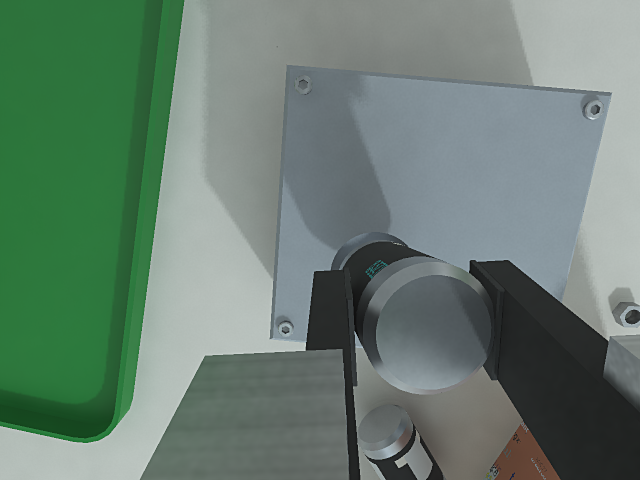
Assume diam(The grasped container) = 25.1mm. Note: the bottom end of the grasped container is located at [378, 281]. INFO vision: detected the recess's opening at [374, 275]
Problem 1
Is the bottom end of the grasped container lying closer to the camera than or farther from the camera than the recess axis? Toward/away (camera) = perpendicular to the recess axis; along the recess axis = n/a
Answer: Closer
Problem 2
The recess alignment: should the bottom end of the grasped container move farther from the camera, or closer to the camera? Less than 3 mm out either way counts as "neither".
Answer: neither
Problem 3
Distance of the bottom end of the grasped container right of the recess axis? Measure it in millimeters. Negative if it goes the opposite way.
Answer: 0.5
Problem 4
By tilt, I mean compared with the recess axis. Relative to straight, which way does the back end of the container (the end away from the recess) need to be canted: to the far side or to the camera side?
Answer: Far side
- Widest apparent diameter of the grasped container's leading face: 71 px
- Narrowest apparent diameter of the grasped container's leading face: 69 px
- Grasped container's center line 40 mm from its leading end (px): [424, 323]
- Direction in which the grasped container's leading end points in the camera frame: [-0.07, -0.10, 0.99]
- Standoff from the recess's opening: 10.3 mm
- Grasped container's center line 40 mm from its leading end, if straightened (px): [401, 348]
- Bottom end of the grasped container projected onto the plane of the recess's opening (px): [374, 270]
